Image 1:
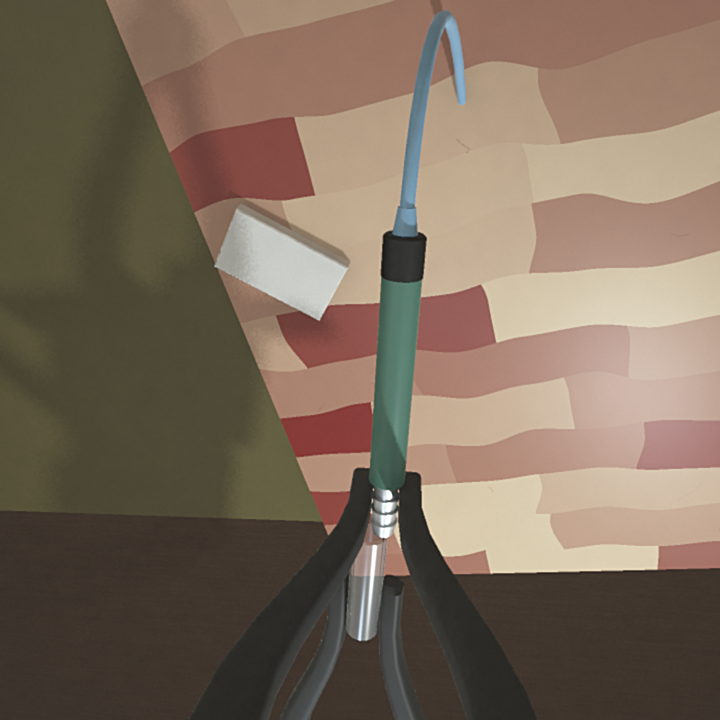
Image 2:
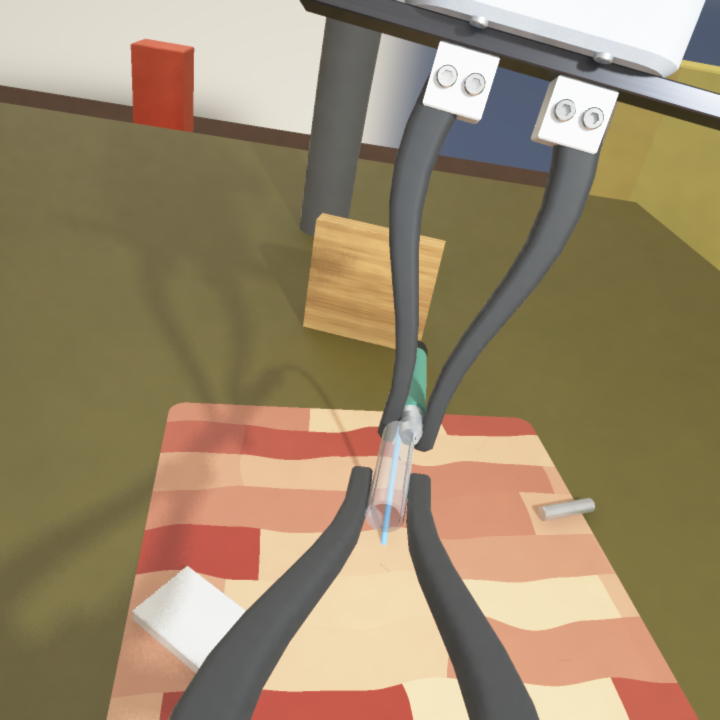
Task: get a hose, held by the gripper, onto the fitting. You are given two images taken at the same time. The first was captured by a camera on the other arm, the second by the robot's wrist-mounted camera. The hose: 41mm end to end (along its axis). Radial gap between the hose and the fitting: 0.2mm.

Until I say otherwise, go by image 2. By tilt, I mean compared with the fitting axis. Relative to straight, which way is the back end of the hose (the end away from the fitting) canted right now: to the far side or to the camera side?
Far side
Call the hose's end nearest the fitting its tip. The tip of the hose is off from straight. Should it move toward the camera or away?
away
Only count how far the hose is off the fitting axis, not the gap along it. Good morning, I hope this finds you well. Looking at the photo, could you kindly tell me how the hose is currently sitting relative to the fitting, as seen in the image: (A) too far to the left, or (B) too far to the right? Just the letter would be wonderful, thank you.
A
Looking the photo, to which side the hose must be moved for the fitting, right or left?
Right
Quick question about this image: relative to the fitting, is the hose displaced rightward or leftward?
It's displaced leftward.
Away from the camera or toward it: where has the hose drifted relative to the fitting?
Toward it
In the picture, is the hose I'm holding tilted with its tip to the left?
No
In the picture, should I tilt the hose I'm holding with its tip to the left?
Yes
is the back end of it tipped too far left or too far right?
left
